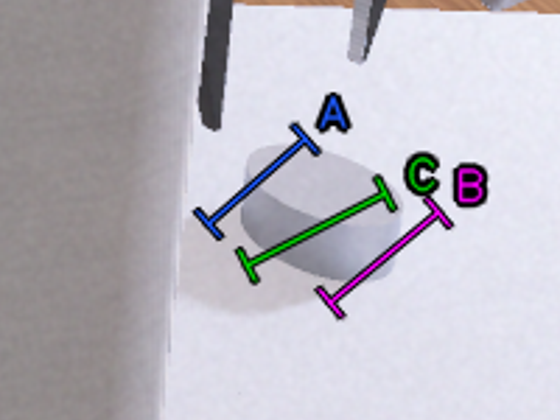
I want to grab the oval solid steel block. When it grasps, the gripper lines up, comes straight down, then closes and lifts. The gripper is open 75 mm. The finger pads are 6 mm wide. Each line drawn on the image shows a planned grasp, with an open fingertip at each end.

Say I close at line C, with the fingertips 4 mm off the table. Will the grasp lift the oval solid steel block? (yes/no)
yes
